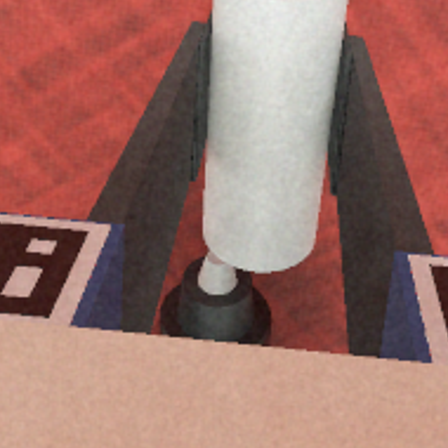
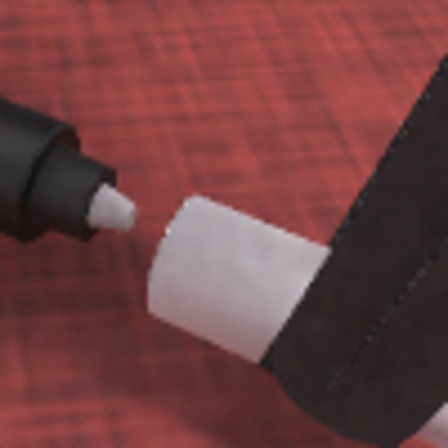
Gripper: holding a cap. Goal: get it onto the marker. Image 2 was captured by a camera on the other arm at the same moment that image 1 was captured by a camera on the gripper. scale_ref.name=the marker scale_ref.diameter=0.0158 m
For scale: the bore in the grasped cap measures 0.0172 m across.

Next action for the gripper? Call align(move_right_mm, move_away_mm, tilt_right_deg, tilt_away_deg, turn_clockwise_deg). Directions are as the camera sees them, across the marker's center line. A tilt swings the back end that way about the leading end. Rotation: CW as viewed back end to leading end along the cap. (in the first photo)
align(-7.5, 4.5, 0, 0, 0)
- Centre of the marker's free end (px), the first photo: (218, 256)
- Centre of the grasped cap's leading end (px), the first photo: (259, 231)
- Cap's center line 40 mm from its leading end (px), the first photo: (275, 50)
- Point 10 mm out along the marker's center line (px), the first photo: (220, 218)
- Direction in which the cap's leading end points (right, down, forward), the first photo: [-0.06, 0.84, 0.53]
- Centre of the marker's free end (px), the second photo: (131, 218)
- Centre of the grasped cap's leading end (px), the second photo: (174, 254)
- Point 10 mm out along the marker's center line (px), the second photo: (183, 240)
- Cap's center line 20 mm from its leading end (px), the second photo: (287, 303)
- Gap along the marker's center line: 11.6 mm
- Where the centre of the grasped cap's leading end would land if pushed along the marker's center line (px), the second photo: (112, 227)
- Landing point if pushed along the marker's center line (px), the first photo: (255, 275)
